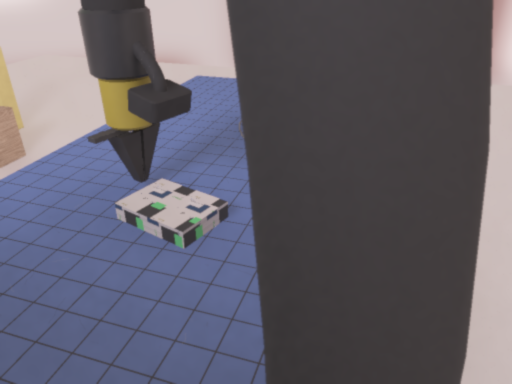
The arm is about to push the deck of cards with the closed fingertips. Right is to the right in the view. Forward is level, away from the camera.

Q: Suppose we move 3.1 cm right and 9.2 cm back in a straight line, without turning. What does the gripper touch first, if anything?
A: The deck of cards
